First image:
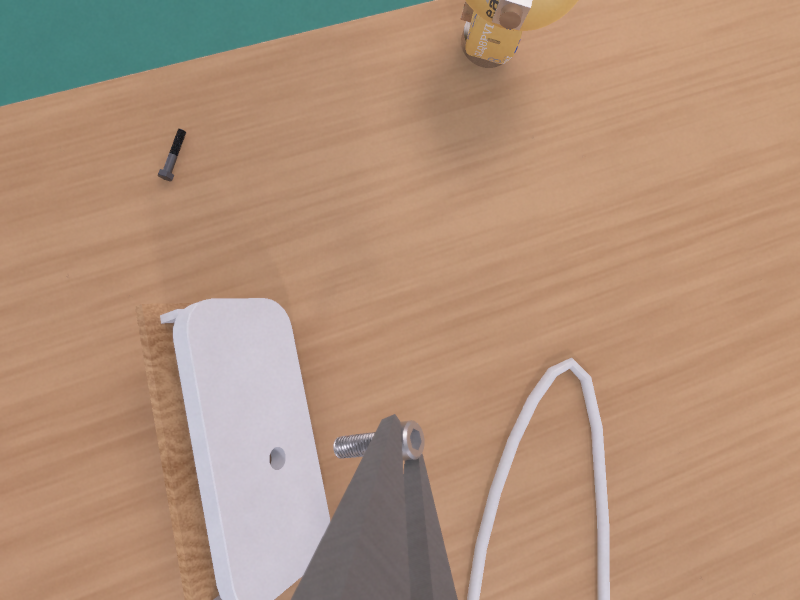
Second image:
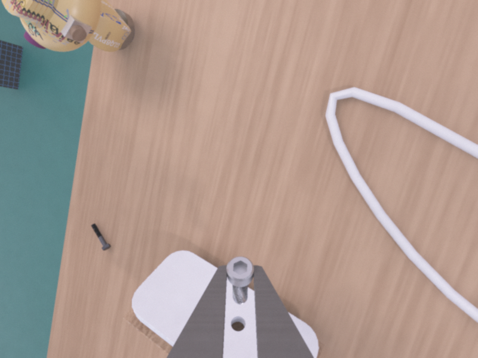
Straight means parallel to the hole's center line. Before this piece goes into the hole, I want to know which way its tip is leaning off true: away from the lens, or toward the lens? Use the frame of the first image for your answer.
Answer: Away from the lens
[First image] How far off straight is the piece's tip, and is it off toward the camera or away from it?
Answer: 3°, away from the camera
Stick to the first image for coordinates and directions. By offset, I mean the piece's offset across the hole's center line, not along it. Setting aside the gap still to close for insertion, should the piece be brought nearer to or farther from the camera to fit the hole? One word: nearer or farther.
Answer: nearer
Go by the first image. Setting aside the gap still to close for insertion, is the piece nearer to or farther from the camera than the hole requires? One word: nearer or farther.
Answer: farther
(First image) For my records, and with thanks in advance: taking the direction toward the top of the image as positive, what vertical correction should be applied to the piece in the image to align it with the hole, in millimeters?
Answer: -2 mm
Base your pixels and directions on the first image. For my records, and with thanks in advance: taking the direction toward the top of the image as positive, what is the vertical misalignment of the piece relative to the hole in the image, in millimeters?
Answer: +2 mm
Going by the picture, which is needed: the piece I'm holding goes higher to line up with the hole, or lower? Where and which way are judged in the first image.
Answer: lower
